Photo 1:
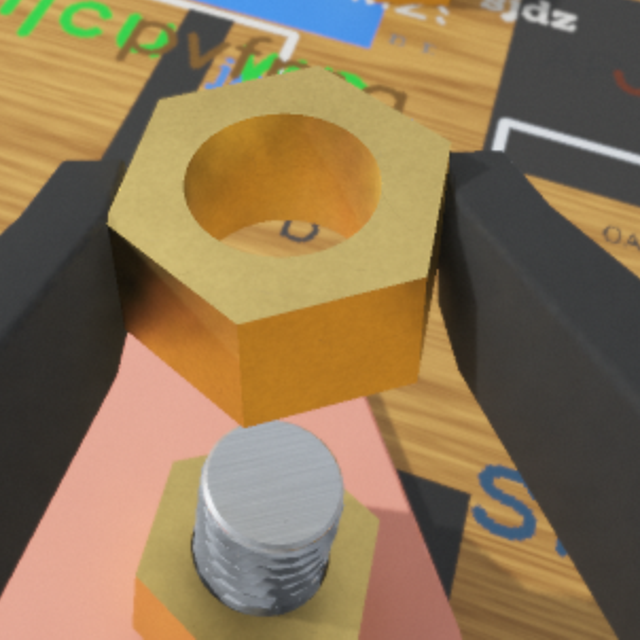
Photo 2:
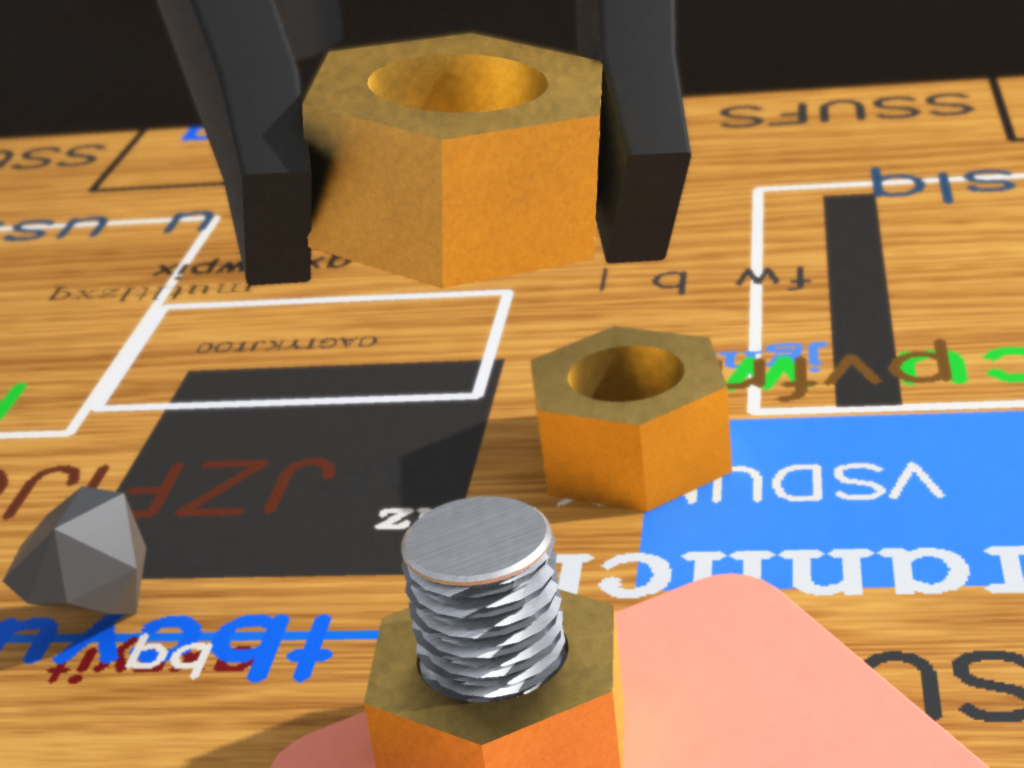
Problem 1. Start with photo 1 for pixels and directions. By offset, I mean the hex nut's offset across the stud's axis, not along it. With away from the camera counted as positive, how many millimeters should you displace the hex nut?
1.6 mm
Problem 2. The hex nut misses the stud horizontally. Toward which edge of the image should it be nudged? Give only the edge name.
right
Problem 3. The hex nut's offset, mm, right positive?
-3.6 mm
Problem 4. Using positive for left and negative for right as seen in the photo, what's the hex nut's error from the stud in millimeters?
+3.6 mm
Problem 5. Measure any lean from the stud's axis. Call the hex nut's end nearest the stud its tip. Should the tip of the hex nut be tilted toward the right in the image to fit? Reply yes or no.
no
